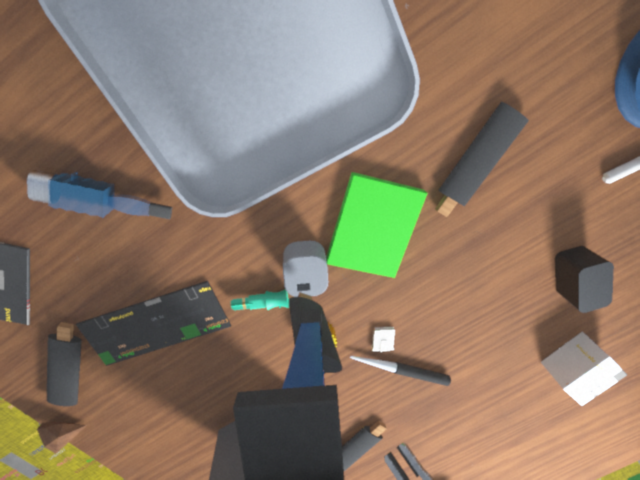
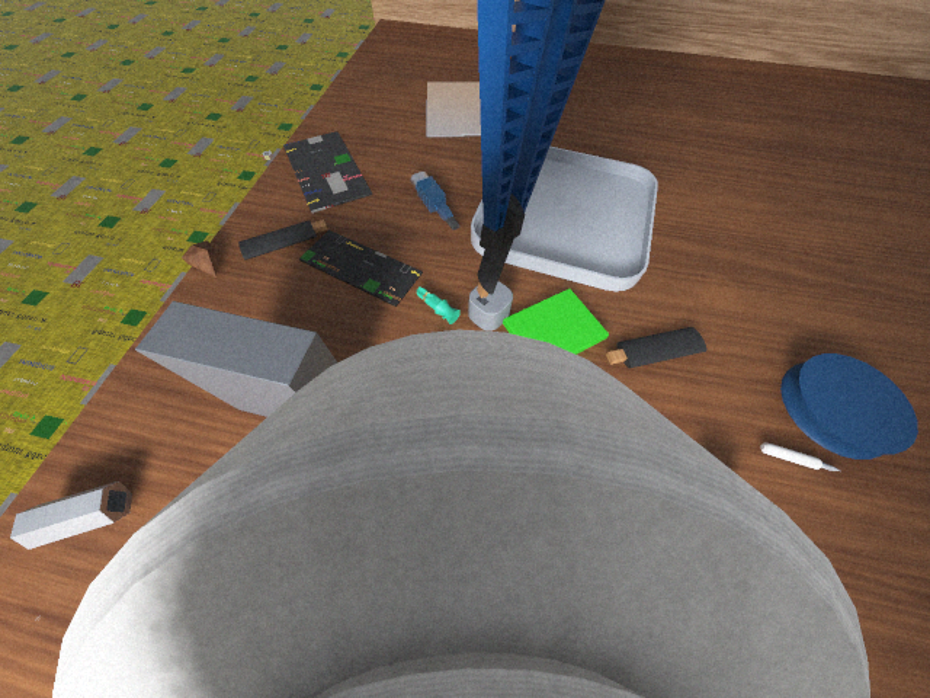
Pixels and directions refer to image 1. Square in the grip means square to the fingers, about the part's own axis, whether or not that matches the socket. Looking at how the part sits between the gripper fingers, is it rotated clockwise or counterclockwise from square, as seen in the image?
Clockwise

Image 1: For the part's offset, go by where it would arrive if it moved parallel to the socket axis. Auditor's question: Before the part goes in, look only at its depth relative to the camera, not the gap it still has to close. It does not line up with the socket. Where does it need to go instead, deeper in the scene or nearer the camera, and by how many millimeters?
Nearer the camera, 1.8 mm

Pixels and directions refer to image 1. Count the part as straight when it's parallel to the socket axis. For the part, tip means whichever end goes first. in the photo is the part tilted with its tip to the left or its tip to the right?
left

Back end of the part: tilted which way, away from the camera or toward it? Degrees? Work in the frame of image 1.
Toward the camera, 9.6°

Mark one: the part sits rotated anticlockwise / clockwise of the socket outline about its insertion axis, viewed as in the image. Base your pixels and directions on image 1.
clockwise

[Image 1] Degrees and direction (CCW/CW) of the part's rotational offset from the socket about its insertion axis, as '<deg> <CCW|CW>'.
26.4 CW
